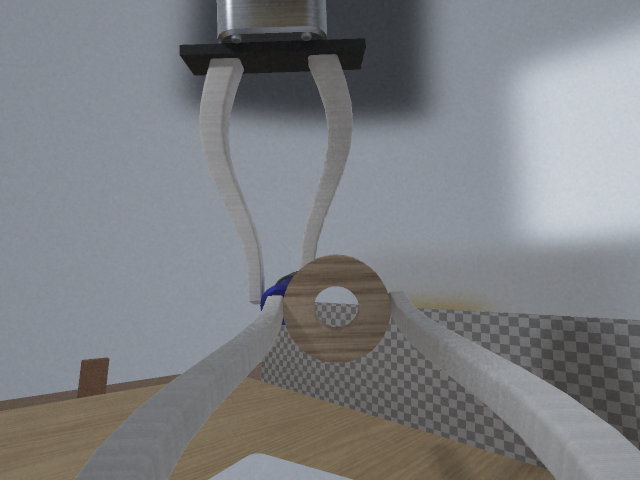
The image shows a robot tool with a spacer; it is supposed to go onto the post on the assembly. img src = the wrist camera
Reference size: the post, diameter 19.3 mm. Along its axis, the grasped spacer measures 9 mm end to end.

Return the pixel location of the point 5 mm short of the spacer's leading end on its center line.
(336, 307)
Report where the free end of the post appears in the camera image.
(279, 305)
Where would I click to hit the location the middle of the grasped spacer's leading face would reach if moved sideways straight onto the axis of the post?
(277, 307)
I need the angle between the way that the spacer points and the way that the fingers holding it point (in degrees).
11
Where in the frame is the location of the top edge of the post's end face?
(279, 289)
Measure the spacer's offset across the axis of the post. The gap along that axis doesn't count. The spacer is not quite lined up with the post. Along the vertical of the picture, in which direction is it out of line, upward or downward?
Upward
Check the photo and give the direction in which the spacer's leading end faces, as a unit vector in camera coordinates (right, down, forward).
[0.06, -0.01, 1.00]
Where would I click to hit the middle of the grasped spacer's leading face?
(336, 305)
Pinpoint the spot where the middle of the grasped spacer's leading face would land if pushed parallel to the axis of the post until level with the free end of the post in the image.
(335, 303)
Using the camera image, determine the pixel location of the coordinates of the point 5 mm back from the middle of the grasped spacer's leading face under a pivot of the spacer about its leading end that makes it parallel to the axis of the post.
(336, 306)
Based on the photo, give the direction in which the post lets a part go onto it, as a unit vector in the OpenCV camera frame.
[0.00, 0.05, 1.00]
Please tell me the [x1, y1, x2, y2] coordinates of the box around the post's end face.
[263, 289, 295, 321]
